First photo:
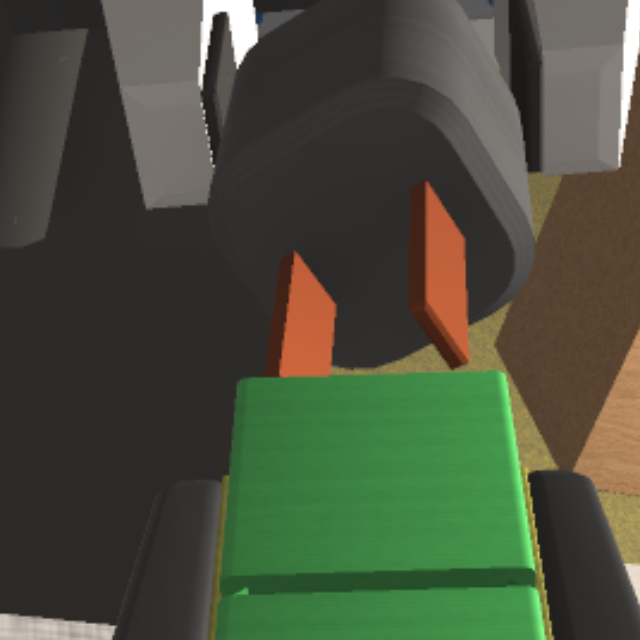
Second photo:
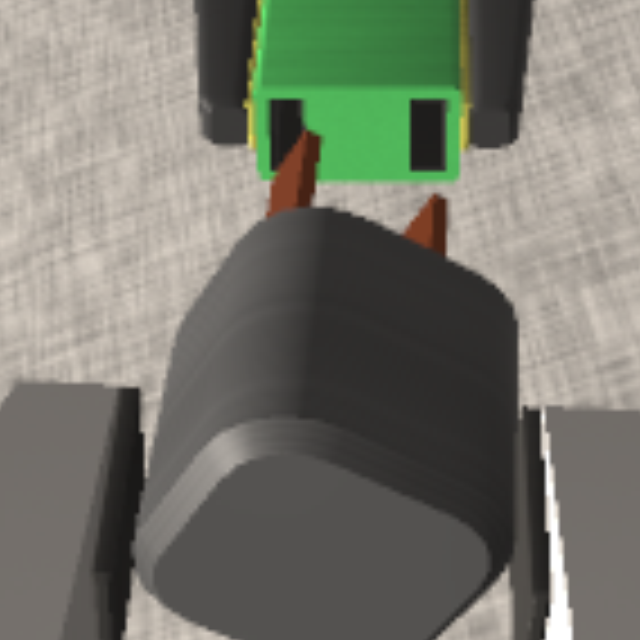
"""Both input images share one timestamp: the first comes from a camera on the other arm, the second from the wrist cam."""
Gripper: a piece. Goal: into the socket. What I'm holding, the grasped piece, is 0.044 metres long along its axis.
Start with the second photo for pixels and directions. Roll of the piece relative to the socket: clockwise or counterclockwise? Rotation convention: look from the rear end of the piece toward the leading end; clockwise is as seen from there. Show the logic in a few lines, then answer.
Across its leading end, its midline runs from (290, 150) to (430, 220)
Matched to the socket, that would run from (280, 183) to (442, 188)
So it's rolled about 31° clockwise
Answer: Clockwise
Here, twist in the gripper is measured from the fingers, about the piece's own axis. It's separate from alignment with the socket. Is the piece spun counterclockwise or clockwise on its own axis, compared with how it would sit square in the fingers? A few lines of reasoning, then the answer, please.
Across its leading end, its midline runs from (290, 150) to (430, 220)
Square in the fingers, that would run from (280, 179) to (442, 192)
So it's rolled about 27° clockwise
Answer: Clockwise
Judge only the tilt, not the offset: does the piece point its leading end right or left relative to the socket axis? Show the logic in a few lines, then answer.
Leading end at (361, 185)
30 mm back along its center line: (334, 431)
If it were straight, that would be at (352, 432)
The difference has a component of 17.8 px left
At about 13.1 px/mm, that's 17.8 / 13.1 = 1.4 mm
Its rear end leans asin(1.4 / 30) = 3° that way, so its leading end points right
Answer: Right
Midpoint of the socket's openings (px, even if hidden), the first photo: (373, 435)
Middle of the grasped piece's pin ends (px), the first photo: (365, 375)
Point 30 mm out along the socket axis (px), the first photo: (366, 219)
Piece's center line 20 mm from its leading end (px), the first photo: (372, 235)
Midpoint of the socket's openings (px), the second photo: (357, 135)
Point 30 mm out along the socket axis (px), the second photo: (348, 367)
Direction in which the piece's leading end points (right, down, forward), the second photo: [0.06, -0.71, 0.71]
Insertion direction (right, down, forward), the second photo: [0.01, -0.71, 0.71]
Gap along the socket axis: 7.2 mm
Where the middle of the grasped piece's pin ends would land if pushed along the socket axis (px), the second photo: (363, 135)
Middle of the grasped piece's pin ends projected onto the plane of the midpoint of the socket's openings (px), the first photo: (366, 435)
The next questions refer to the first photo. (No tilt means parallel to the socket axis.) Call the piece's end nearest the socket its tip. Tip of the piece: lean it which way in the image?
Right
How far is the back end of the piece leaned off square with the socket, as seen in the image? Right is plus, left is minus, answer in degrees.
3°
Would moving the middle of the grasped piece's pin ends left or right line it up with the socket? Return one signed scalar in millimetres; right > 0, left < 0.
0.5
